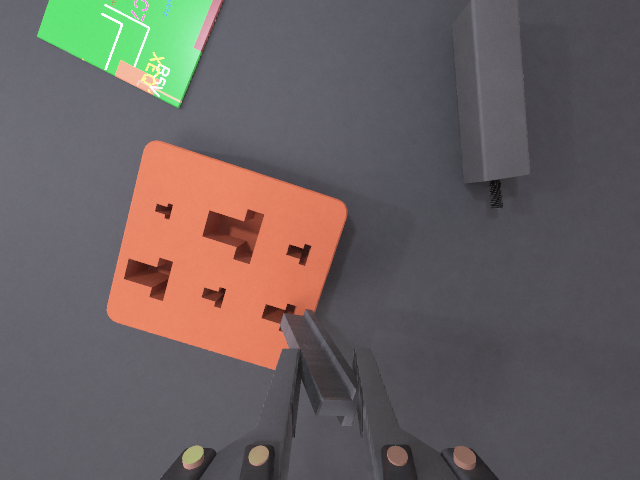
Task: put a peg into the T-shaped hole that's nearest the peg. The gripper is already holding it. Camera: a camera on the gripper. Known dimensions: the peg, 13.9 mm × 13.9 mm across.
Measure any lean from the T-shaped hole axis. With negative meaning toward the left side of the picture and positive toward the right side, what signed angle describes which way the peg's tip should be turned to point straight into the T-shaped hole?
+19°
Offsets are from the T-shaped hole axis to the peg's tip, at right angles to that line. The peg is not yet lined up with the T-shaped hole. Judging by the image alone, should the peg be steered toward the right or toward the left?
Toward the left
